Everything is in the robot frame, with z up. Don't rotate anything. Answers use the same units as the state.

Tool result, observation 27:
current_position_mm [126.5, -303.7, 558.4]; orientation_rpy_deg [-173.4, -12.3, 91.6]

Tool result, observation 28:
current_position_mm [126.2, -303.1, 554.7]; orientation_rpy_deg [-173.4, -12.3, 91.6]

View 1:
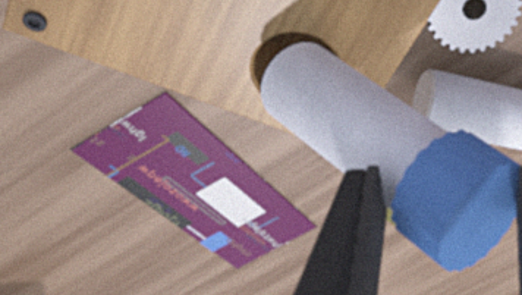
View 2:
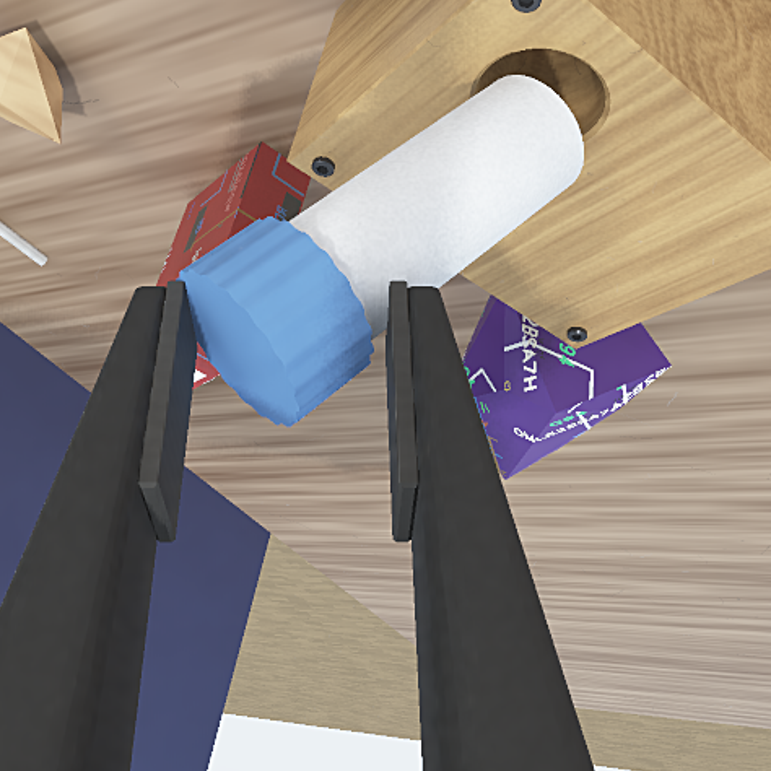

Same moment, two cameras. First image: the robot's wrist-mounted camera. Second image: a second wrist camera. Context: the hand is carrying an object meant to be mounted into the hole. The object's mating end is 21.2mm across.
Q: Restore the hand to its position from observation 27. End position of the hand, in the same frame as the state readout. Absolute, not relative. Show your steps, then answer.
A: Now at [126.2, -303.1, 554.7]
Move by [0.3, -0.6, 3.7]
x: 126.2 + 0.3 = 126.5
y: -303.1 - 0.6 = -303.7
z: 554.7 + 3.7 = 558.4
Final answer: [126.5, -303.7, 558.4]
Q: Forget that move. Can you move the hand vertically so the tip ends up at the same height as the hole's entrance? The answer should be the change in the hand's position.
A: [0.0, 0.0, -5.6]
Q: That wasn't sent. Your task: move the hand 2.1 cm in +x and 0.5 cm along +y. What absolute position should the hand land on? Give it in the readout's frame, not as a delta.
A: [147.2, -298.1, 554.7]
